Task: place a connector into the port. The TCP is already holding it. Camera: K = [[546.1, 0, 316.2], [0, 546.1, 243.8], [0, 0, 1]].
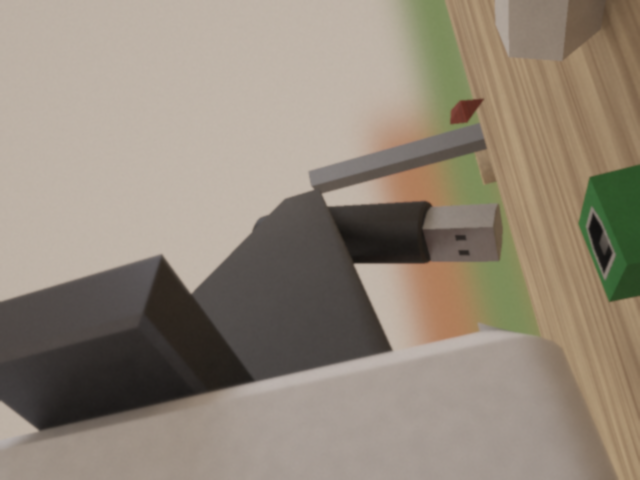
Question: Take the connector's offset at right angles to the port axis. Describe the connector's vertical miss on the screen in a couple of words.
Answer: Too far up

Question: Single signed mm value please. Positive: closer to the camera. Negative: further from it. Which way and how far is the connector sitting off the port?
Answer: -5.8

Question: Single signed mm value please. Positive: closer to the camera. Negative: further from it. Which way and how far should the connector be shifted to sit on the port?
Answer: 5.8

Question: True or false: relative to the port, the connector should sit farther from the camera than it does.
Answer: False

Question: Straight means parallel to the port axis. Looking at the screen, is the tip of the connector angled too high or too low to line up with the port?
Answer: Too low

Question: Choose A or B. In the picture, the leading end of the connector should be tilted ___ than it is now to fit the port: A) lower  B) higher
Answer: B

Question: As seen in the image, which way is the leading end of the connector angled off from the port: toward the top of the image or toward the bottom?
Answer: bottom

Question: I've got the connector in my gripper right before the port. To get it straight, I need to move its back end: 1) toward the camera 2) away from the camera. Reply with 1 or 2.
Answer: 1
